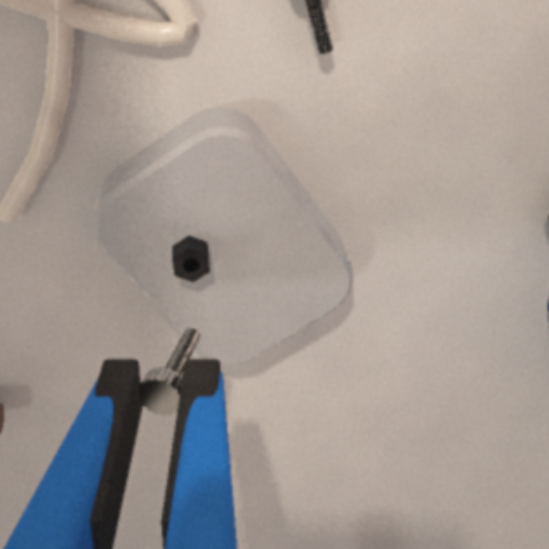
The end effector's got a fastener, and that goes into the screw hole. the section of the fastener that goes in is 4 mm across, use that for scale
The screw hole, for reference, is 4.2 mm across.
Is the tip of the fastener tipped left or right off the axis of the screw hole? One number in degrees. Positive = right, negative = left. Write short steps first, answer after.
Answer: Tip at (192, 333)
20 mm back along its center line: (161, 393)
If it were straight, that would be at (193, 396)
The difference has a component of 32.0 px left
At about 4.91 px/mm, that's 32.0 / 4.91 = 6.5 mm
Its rear end leans asin(6.5 / 20) = 19° that way, so its tip points right
So: 19
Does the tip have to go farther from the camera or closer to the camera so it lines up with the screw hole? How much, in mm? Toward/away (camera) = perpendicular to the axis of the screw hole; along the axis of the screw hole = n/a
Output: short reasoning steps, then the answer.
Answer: Tip at (192, 333), screw hole at (191, 265)
Gap along the axis ≈ 16.1 mm
Pushed straight in, it lands at (192, 292)
Its miss has a component of 27.5 px farther from the camera
Scale that way ≈ 3.36 px/mm
Offset = 27.5 / 3.36 = 8.2 mm
So: closer, 8.2 mm
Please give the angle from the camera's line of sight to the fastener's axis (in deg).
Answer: 42°
